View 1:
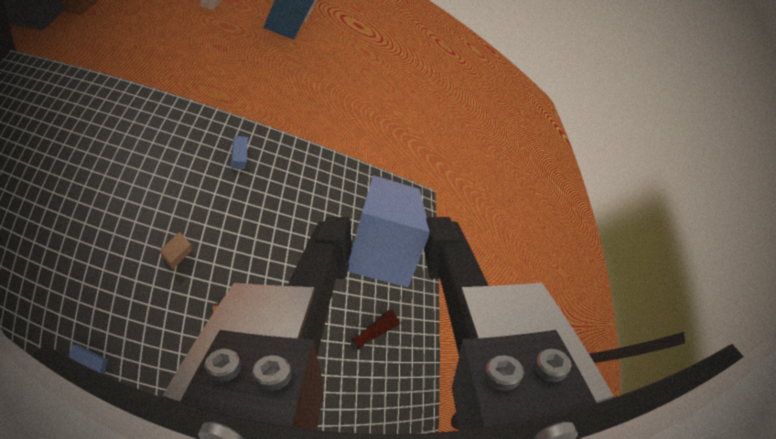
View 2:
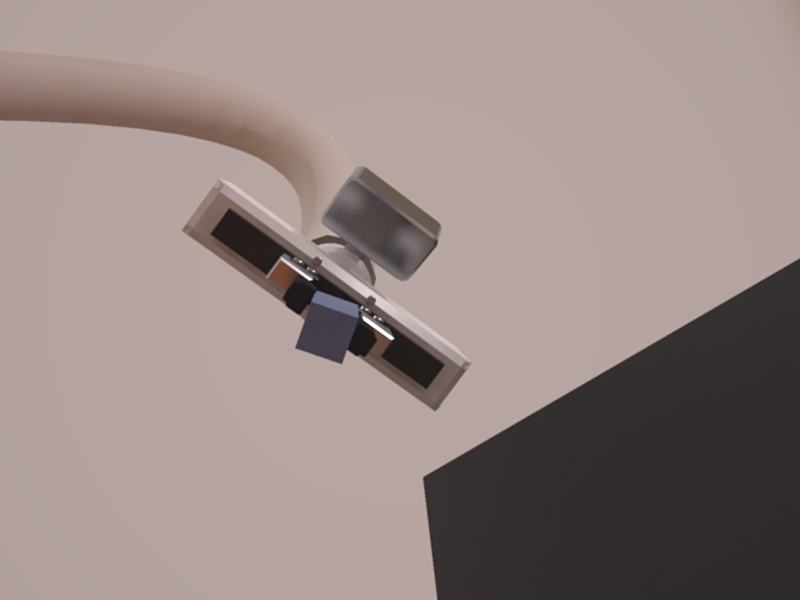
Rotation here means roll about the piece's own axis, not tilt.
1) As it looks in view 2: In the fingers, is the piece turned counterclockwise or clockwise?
Counterclockwise

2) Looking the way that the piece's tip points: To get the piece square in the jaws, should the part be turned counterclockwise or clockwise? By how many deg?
Counterclockwise, 17 deg

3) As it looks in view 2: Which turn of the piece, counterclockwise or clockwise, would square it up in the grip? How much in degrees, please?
Clockwise, 17 deg

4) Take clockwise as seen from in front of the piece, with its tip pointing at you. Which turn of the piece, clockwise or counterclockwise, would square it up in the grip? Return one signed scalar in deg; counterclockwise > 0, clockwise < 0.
-17
